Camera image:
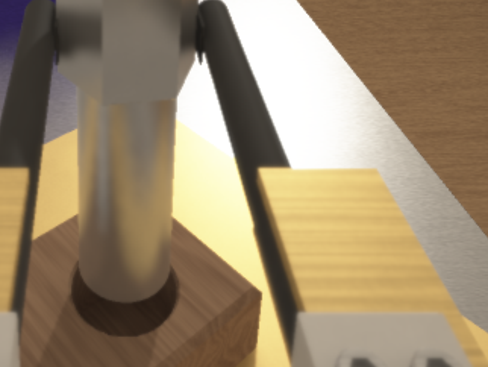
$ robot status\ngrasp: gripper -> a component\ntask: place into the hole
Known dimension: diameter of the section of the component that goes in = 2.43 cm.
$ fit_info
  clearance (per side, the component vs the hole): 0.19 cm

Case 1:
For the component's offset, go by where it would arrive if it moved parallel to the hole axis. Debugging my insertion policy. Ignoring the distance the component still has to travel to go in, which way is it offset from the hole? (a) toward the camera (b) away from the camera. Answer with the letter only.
b
